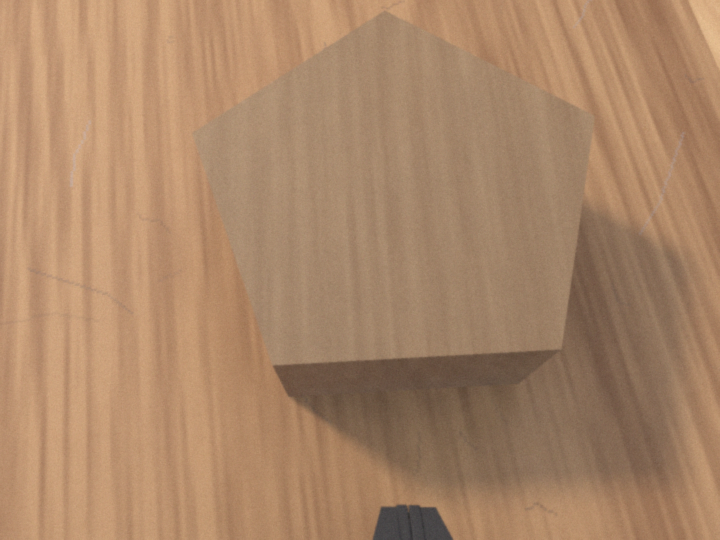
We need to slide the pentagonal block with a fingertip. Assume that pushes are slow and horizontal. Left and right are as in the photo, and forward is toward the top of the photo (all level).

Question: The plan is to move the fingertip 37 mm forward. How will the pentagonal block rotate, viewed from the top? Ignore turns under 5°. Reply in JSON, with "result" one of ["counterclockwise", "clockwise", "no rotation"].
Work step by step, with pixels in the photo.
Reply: The push goes from (406, 531) to (401, 329).
In the photo, it goes mostly up.
The center of mass is at (396, 216). Projected to the push's height, it's at (394, 226).
The push's line passes through the center of mass.
Pushing up, through the center of mass, slides it with almost no turn.
Answer: {"result": "no rotation"}
